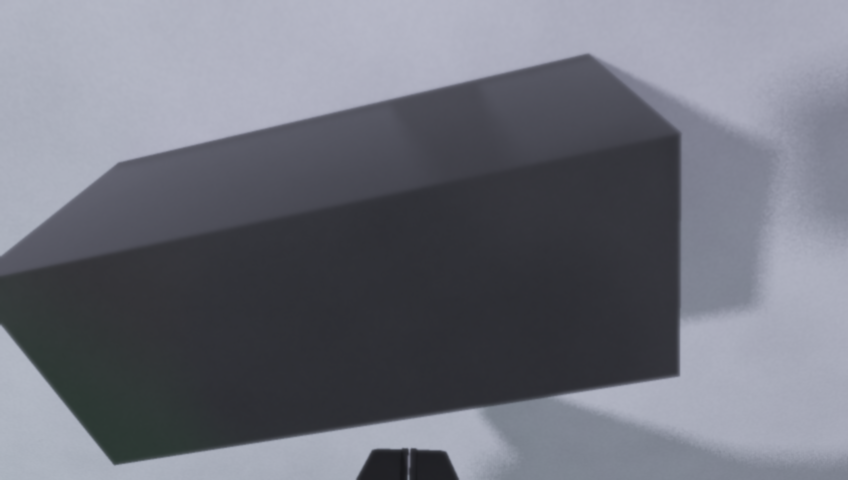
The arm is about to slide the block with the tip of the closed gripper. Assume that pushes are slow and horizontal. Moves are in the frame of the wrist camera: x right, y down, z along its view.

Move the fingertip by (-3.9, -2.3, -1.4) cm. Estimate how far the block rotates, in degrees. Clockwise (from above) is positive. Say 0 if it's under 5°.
14

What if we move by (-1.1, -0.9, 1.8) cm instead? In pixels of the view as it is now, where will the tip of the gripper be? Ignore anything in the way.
(364, 392)

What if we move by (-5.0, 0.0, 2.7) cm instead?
(216, 415)

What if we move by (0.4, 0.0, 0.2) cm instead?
(429, 453)

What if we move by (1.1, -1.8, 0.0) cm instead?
(462, 369)
